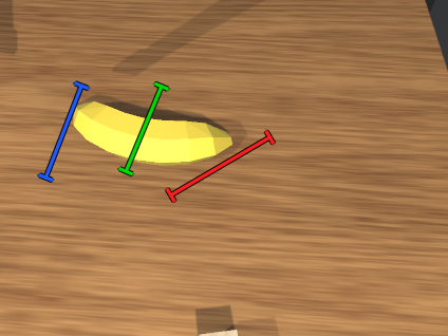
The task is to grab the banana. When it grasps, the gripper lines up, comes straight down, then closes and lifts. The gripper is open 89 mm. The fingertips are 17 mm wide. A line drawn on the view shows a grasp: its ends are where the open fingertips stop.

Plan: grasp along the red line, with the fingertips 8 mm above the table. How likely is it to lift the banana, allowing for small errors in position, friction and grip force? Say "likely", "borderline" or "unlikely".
unlikely
